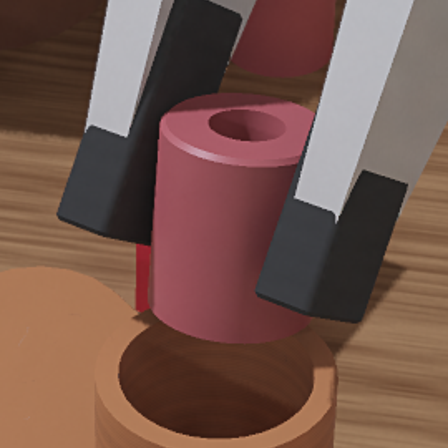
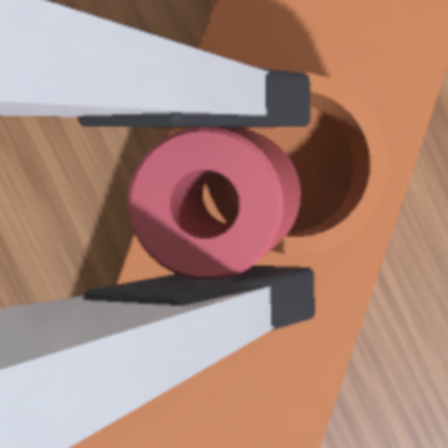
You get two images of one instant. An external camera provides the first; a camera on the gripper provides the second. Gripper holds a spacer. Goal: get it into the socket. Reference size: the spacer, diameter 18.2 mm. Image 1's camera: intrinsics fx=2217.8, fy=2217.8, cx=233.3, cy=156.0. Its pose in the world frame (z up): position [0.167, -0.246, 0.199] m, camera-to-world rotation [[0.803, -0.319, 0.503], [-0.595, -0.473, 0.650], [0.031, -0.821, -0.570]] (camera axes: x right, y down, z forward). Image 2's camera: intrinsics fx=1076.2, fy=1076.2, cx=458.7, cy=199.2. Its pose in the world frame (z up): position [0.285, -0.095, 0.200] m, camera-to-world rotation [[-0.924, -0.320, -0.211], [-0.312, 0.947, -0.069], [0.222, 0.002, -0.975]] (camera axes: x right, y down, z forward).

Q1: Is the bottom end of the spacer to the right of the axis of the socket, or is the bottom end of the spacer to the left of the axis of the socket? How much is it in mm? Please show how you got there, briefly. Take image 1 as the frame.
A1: Leading end at (231, 302), socket at (216, 372)
Gap along the axis ≈ 1.8 mm
Pushed straight in, it lands at (230, 315)
Its miss has a component of 12.0 px to the right
Scale that way ≈ 9.31 px/mm
Offset = 12.0 / 9.31 = 1.3 mm
Final answer: 1.3 mm right
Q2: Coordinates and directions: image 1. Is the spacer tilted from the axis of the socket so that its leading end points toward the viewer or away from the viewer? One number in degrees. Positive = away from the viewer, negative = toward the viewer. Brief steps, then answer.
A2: Leading end at (231, 302)
20 mm back along its center line: (246, 134)
If it were straight, that would be at (236, 151)
The difference has a component of 19.3 px away from the viewer
At about 5.41 px/mm, that's 19.3 / 5.41 = 3.6 mm
Its back end leans asin(3.6 / 20) = 10° that way, so its leading end points toward the viewer
Final answer: -10
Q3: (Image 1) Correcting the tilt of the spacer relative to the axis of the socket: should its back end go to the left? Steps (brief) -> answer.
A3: Leading end at (231, 302)
20 mm back along its center line: (246, 134)
If it were straight, that would be at (236, 151)
The difference has a component of 8.9 px to the right
At about 9.58 px/mm, that's 8.9 / 9.58 = 0.9 mm
Its back end leans asin(0.9 / 20) = 3° that way, so its leading end points to the left
Final answer: yes
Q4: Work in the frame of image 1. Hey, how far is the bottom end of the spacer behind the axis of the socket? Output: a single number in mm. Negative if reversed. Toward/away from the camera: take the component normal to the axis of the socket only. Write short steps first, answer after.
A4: Leading end at (231, 302), socket at (216, 372)
Gap along the axis ≈ 1.8 mm
Pushed straight in, it lands at (230, 315)
Its miss has a component of 58.1 px away from the viewer
Scale that way ≈ 5.95 px/mm
Offset = 58.1 / 5.95 = 9.8 mm
Final answer: 9.8
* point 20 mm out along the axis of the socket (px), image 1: (221, 220)
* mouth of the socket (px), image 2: (297, 163)
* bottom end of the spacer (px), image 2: (233, 194)
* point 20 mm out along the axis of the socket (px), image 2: (309, 158)
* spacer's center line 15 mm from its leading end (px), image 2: (214, 201)
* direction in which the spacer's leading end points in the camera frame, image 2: [-0.05, -0.06, 1.00]
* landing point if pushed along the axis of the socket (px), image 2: (233, 194)
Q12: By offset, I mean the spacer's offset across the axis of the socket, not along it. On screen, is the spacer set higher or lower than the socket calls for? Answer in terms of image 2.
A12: lower
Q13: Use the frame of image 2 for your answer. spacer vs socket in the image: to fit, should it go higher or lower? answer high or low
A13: high
